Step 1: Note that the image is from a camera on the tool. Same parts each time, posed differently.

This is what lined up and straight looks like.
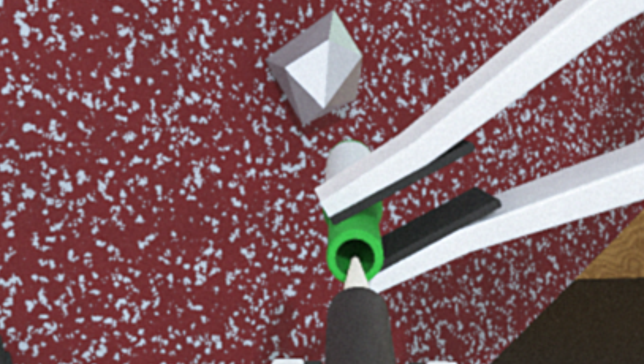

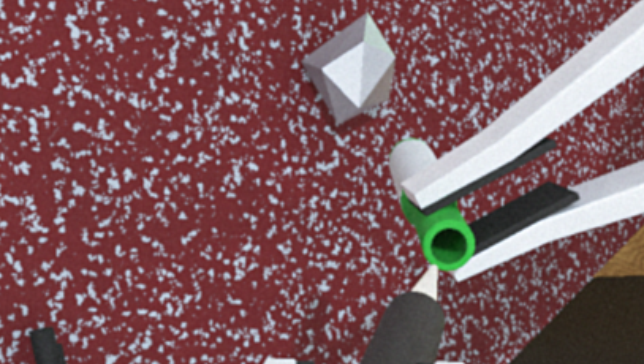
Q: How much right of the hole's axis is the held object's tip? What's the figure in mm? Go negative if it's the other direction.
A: -5.6
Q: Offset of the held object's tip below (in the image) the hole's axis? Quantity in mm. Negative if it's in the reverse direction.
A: -0.3
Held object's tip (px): x=433, y=268
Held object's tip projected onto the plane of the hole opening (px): x=425, y=245
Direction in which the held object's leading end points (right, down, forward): [0.15, -0.30, 0.94]

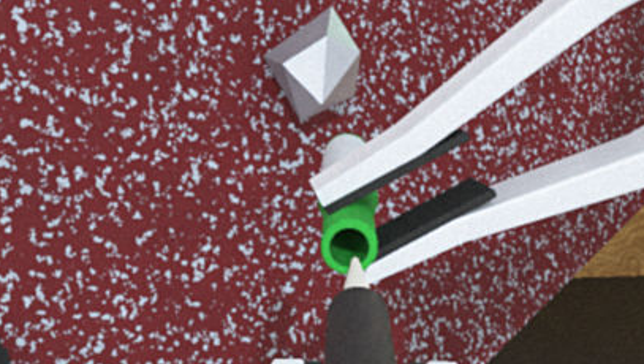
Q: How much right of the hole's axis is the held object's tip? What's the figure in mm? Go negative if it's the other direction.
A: 1.3
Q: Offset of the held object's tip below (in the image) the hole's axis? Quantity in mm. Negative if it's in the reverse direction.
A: 2.3
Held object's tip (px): x=355, y=260
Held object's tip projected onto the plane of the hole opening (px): x=355, y=257
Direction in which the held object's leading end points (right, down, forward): [-0.03, -0.32, 0.95]

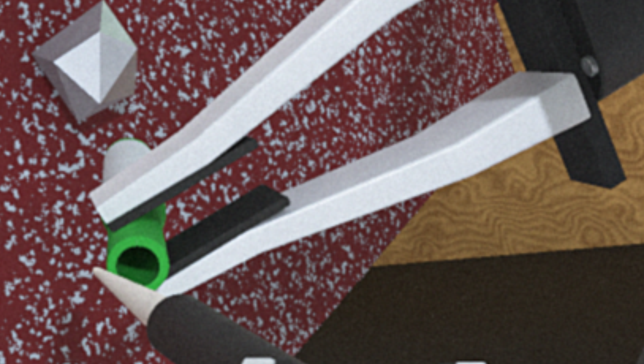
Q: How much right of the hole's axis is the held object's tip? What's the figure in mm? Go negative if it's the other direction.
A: -8.2
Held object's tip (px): x=96, y=270
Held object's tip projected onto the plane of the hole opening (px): x=96, y=267
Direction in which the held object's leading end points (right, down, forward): [-0.58, -0.28, 0.77]

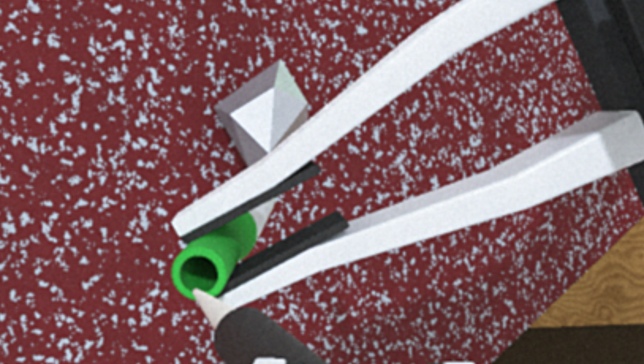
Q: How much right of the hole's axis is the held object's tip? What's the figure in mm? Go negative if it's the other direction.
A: 1.6
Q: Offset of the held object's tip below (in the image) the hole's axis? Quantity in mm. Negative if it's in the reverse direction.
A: 0.6
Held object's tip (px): x=196, y=292
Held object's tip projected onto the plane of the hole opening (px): x=206, y=276
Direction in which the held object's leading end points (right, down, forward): [-0.38, -0.24, 0.89]

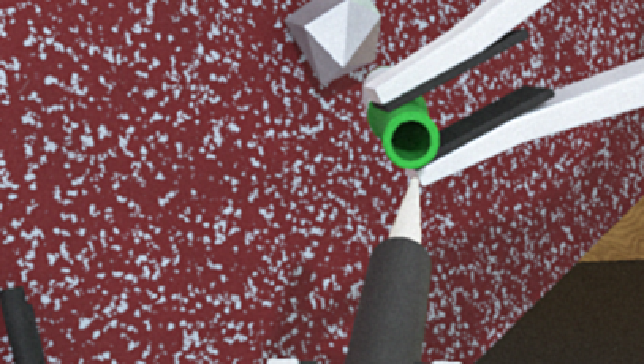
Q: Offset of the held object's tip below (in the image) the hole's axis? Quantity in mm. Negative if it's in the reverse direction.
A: 6.7
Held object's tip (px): x=415, y=181
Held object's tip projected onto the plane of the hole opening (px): x=410, y=171
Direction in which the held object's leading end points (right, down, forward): [0.10, -0.51, 0.85]

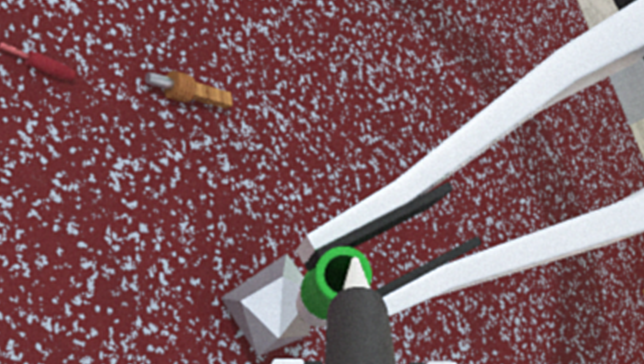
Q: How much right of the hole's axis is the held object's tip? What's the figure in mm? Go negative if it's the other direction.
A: 2.2
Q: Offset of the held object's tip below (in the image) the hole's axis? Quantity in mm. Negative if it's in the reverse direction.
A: -2.7
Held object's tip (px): x=355, y=260
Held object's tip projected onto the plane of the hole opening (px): x=353, y=262
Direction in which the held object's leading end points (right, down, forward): [-0.03, -0.32, 0.95]

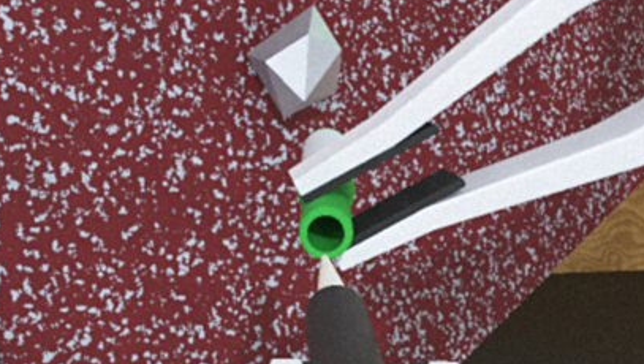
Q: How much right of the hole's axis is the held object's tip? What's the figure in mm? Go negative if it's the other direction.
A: -0.2
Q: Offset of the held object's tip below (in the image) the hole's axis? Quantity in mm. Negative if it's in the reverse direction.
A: 1.8
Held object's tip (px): x=324, y=258
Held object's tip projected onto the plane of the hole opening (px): x=324, y=241
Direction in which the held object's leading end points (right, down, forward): [-0.10, -0.33, 0.94]
